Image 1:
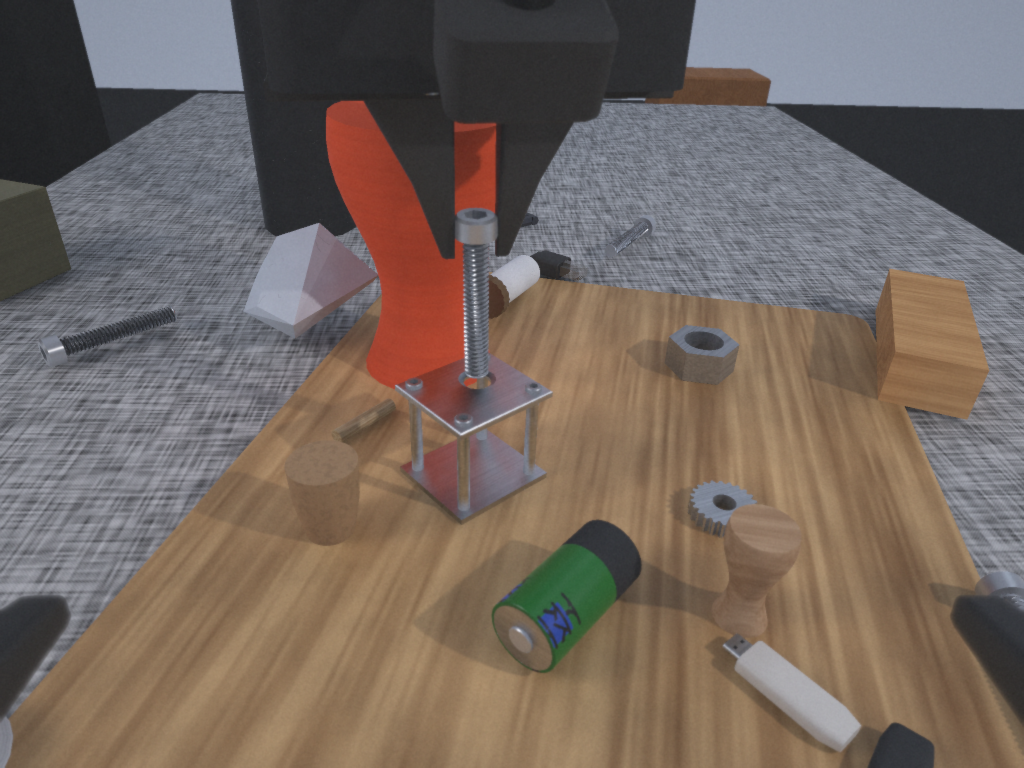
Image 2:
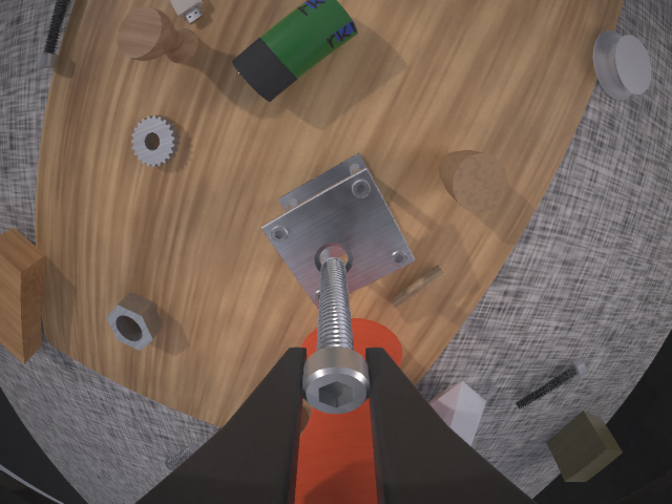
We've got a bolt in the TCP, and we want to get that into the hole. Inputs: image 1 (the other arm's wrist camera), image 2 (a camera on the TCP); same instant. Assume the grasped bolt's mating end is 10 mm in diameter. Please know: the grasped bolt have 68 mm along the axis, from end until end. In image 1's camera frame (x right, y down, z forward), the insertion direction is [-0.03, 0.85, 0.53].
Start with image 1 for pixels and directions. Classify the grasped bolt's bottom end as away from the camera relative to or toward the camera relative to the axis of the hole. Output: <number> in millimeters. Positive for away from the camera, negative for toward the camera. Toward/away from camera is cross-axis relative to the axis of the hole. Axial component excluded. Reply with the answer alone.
2.7

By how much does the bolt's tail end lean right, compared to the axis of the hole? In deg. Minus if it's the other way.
-1

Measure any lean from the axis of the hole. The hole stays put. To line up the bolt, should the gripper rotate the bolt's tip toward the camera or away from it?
Rotate the tip 2° toward the camera.

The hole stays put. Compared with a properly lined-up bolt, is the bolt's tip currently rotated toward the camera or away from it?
The tip is rotated 2° away from the camera.

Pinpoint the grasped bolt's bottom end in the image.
(476,372)

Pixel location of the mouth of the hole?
(477,378)

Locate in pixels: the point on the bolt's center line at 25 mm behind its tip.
(476,319)

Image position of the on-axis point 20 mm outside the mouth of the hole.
(477,335)

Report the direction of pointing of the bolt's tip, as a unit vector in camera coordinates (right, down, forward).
[-0.02, 0.82, 0.57]

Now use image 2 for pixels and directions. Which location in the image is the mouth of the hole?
(333,260)

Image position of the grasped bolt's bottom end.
(333,267)

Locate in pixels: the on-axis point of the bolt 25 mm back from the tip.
(334,299)

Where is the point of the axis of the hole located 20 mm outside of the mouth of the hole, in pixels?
(333,285)

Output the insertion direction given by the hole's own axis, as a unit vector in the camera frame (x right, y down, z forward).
[0.00, -0.41, 0.91]

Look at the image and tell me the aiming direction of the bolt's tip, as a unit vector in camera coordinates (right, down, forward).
[-0.02, -0.38, 0.93]

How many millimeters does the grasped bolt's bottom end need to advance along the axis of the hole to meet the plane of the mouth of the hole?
1.3 mm

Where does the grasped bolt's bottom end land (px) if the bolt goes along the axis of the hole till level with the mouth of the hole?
(333,266)

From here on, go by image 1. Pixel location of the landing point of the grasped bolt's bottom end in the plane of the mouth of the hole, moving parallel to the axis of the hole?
(476,375)

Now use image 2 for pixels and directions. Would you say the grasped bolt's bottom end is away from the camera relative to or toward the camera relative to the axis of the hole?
Away
